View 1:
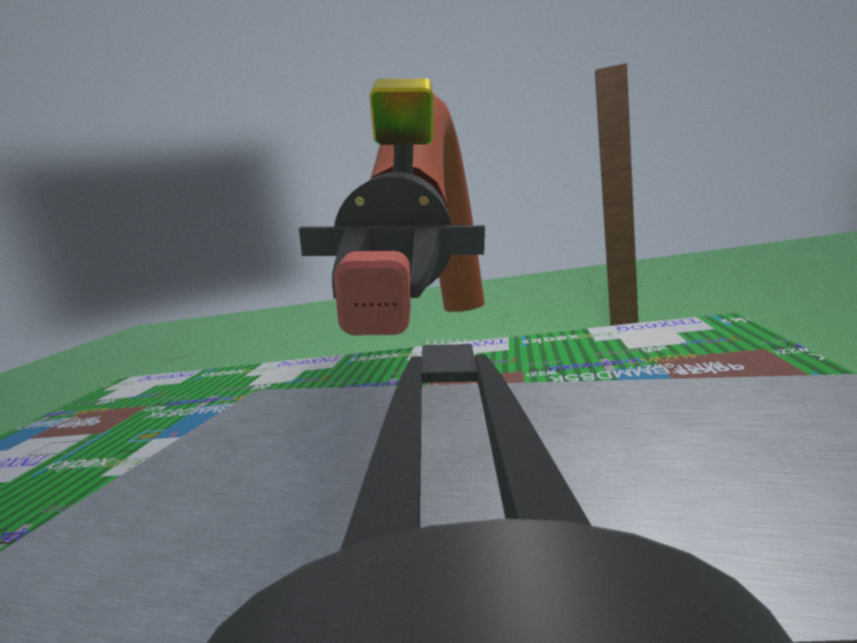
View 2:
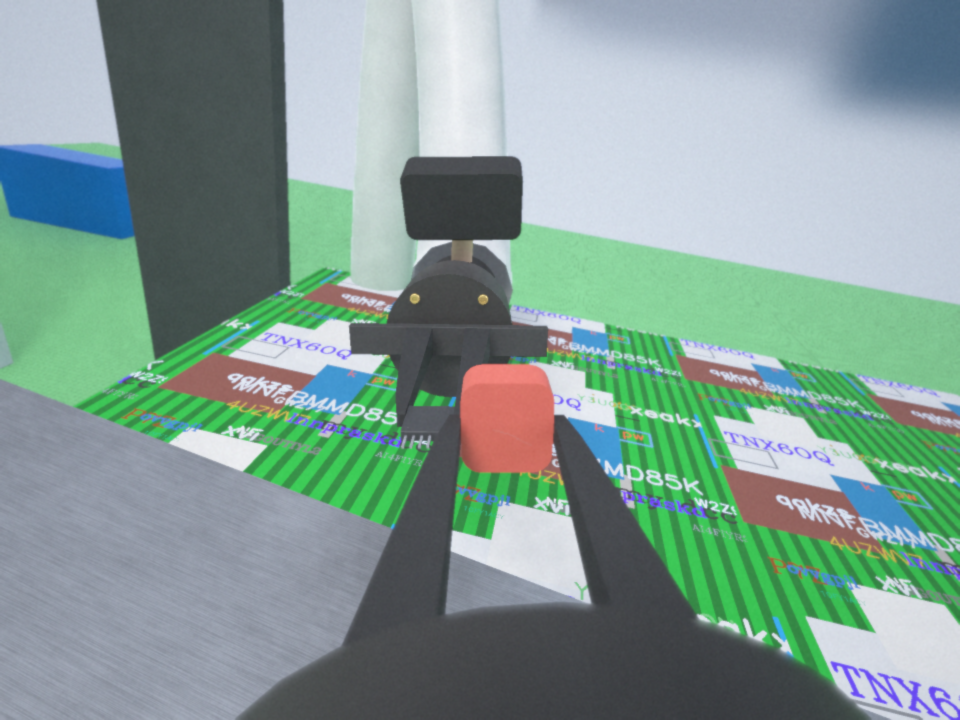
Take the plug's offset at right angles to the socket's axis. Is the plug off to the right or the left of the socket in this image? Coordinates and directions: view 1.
The right
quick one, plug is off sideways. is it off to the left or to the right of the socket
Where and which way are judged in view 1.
to the right
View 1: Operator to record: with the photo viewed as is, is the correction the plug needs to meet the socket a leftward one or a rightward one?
Leftward
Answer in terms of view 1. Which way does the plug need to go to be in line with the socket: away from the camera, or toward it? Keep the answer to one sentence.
It needs to go toward the camera.
